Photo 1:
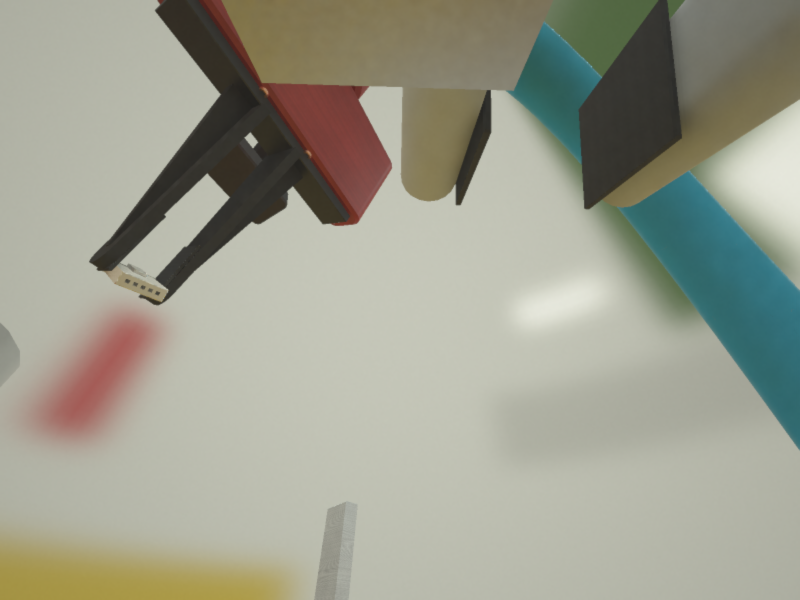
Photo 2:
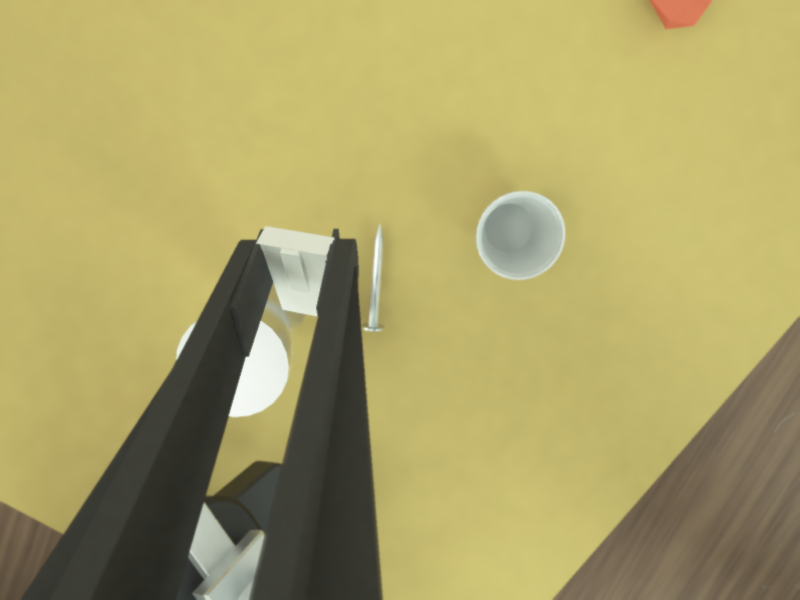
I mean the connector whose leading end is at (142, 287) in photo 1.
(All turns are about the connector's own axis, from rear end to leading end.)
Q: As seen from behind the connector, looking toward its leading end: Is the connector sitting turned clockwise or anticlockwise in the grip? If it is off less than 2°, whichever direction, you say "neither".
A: Clockwise
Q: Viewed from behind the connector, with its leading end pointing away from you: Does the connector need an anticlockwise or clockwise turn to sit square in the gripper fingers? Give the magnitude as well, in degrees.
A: Anticlockwise, 13.4°
